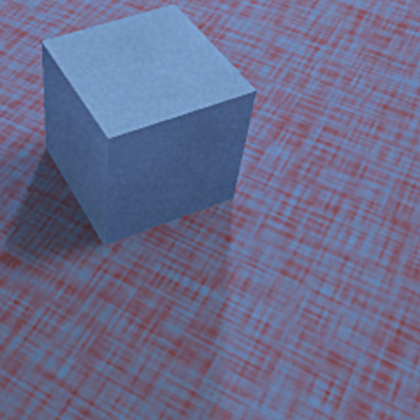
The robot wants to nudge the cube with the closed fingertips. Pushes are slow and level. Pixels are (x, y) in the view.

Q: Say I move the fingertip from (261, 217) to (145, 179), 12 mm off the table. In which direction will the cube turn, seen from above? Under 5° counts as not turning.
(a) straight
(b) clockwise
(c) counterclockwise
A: b
